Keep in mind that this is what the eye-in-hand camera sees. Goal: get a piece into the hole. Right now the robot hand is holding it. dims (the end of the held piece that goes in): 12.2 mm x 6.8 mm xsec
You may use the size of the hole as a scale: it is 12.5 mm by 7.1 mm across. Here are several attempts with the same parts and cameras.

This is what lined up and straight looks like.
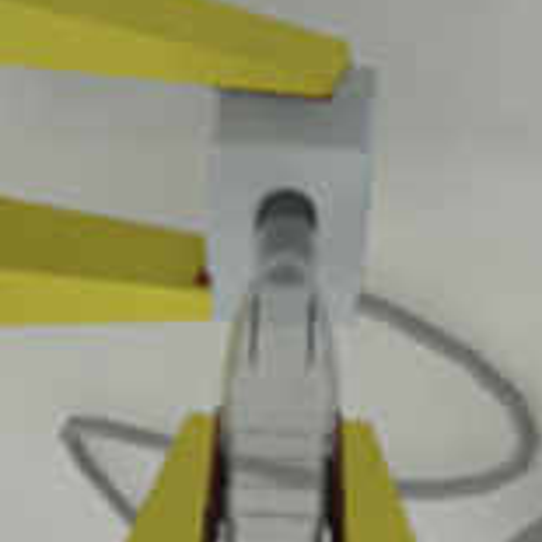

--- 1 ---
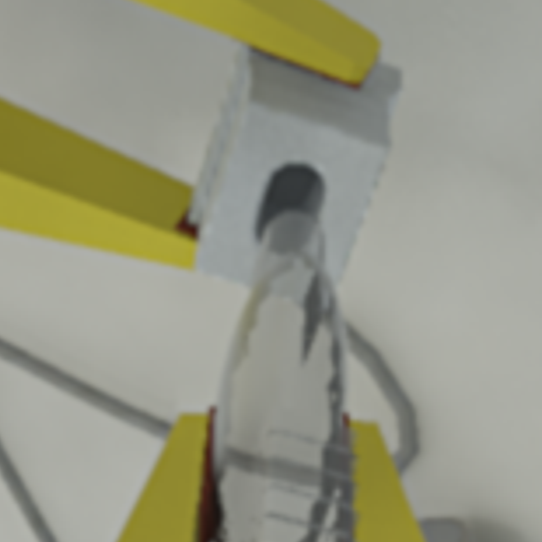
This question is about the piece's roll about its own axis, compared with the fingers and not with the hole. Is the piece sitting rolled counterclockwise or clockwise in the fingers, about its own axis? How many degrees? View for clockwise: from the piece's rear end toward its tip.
15° clockwise

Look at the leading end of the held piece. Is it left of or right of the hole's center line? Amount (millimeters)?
0.0 mm

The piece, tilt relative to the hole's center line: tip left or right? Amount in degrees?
0°

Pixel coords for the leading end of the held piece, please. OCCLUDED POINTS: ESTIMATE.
(287, 257)

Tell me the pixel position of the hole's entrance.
(289, 211)

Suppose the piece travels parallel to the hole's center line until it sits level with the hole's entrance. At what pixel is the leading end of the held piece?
(289, 211)

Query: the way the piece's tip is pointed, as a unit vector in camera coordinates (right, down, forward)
[0.02, -0.61, 0.79]

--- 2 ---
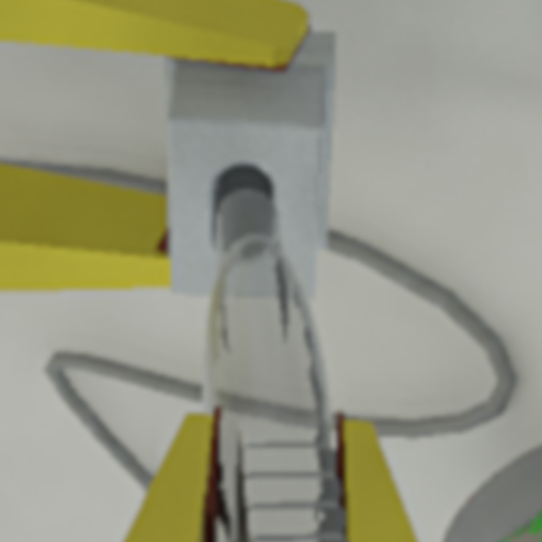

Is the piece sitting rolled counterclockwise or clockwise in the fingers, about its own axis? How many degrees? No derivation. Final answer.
0°

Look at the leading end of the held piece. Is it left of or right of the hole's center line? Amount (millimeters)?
0.5 mm right

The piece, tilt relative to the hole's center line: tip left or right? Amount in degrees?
5° left

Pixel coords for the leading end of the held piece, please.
(246, 235)

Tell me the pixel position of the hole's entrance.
(244, 214)

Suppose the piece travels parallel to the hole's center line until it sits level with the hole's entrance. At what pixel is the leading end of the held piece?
(249, 202)

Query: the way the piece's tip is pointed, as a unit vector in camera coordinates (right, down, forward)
[-0.08, -0.65, 0.75]

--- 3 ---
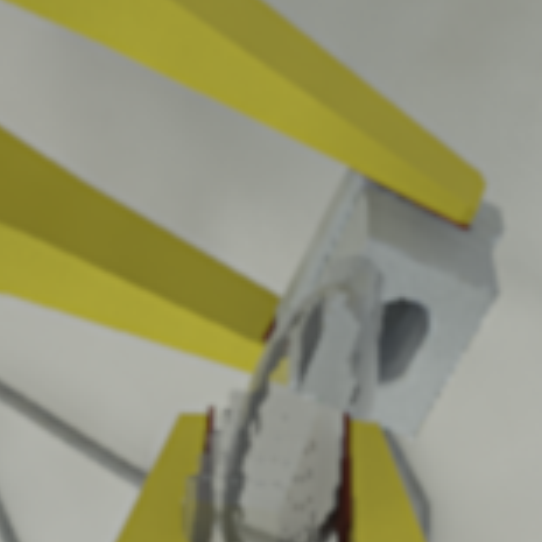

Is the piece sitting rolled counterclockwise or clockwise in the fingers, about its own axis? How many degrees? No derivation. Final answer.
0°

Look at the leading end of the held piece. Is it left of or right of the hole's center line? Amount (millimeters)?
4.2 mm left

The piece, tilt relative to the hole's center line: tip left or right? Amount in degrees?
9° right

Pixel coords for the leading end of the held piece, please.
(354, 303)

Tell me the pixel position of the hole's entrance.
(391, 343)

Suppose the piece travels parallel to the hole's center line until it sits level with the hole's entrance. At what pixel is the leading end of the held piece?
(353, 278)

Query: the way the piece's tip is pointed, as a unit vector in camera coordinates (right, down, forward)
[0.17, -0.50, 0.85]

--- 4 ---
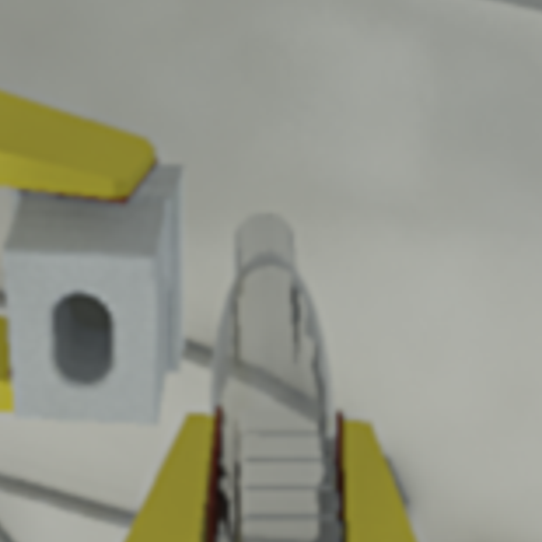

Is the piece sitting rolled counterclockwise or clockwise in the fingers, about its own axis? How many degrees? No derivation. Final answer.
0°

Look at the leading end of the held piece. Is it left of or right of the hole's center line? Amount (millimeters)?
19.1 mm right

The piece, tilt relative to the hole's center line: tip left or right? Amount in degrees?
3° left

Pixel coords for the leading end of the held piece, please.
(262, 260)

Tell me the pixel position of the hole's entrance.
(82, 341)

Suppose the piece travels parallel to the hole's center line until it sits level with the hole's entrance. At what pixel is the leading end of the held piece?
(263, 258)

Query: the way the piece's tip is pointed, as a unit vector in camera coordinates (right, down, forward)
[-0.05, -0.60, 0.80]

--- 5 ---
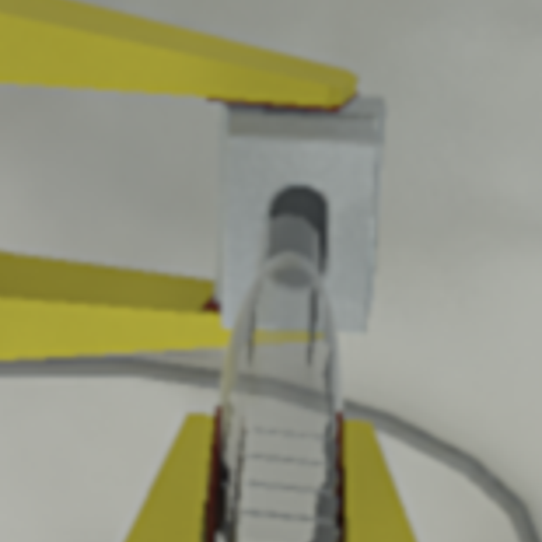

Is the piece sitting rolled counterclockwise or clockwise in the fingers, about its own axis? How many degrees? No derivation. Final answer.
5° clockwise

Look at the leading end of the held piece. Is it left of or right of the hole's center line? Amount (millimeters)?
1.5 mm left

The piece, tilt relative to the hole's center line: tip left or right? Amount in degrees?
1° right

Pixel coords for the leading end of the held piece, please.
(285, 261)

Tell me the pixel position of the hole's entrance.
(298, 238)

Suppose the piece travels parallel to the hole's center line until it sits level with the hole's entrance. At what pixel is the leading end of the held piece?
(285, 246)

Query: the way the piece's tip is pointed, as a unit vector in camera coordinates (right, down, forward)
[0.01, -0.60, 0.80]

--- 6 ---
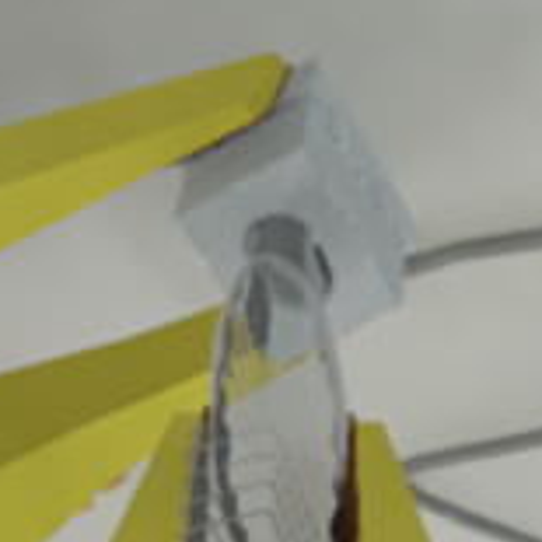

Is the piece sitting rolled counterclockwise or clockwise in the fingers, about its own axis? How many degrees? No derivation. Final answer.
21° counterclockwise

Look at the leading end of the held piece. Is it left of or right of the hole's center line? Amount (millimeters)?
0.3 mm left

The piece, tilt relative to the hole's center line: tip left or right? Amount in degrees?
2° left

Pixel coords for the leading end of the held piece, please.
(288, 261)

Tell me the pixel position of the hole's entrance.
(290, 263)

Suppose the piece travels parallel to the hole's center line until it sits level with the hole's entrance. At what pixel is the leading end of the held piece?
(289, 250)

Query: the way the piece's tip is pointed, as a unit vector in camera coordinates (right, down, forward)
[0.01, -0.60, 0.80]

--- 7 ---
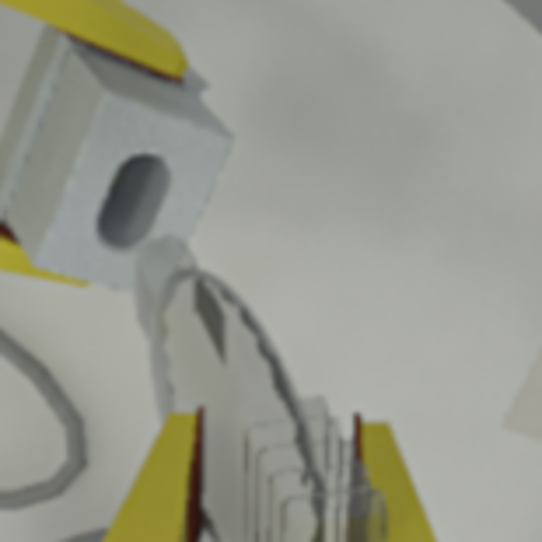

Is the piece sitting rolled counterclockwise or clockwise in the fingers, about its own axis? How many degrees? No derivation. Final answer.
1° counterclockwise

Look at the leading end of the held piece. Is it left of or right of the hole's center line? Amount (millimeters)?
1.3 mm left

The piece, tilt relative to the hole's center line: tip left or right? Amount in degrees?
6° right

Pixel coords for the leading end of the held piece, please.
(163, 284)

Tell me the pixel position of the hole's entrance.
(135, 203)

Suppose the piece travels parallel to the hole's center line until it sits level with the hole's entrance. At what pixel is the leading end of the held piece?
(126, 231)

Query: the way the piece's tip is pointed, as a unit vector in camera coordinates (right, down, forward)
[-0.27, -0.54, 0.80]
